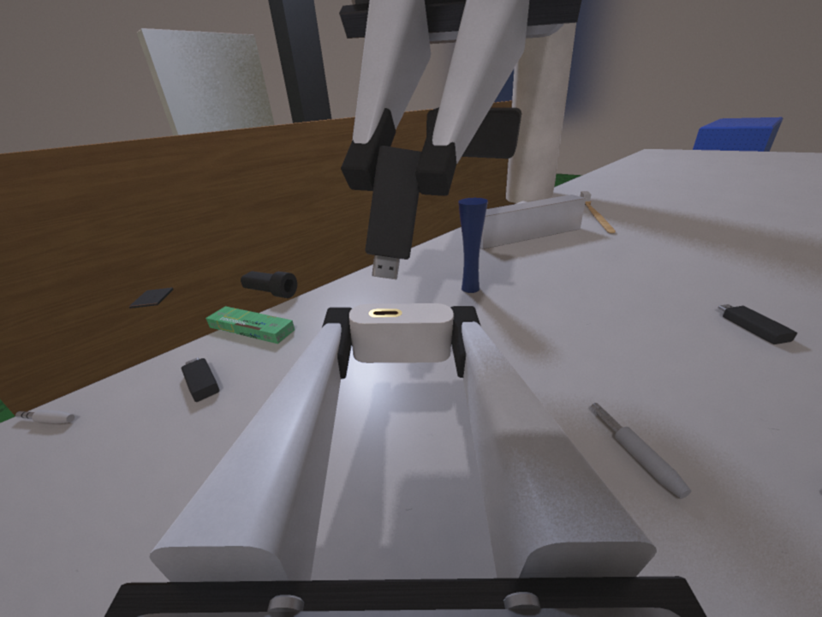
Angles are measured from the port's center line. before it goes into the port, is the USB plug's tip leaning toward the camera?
yes
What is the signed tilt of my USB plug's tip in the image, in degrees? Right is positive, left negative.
-10°
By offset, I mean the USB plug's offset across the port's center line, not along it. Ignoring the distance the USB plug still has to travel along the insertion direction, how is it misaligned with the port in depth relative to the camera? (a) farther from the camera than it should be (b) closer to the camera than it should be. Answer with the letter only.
a
